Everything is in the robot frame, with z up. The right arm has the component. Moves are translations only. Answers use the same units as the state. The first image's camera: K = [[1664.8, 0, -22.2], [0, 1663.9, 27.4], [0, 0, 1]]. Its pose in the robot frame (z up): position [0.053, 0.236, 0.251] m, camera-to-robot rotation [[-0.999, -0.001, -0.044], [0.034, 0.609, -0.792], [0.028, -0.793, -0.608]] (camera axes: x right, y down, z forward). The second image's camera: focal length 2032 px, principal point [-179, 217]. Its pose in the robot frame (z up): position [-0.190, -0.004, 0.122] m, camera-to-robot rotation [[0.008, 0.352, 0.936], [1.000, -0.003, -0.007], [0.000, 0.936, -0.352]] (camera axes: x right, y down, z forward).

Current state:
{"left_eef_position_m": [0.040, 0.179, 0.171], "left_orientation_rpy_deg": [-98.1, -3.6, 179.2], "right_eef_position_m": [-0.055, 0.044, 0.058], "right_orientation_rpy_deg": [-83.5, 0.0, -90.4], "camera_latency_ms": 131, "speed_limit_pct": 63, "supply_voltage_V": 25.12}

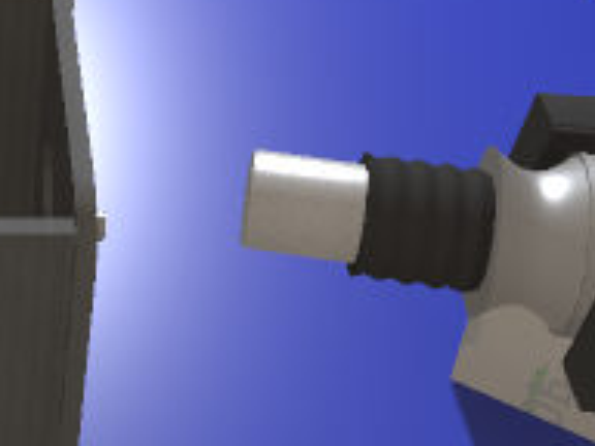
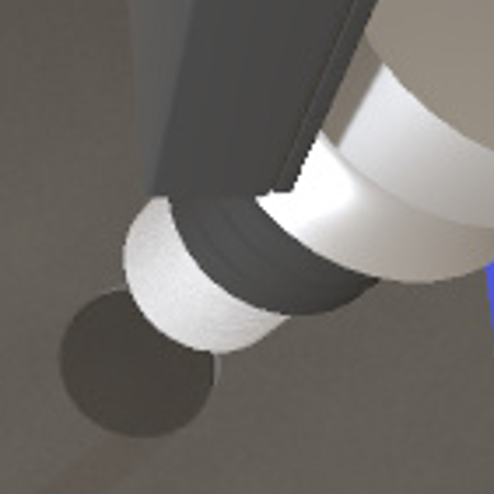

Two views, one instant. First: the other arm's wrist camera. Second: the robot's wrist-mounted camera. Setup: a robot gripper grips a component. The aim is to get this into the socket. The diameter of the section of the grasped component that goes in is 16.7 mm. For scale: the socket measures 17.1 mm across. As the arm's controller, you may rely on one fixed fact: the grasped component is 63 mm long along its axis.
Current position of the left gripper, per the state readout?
[0.040, 0.179, 0.171]
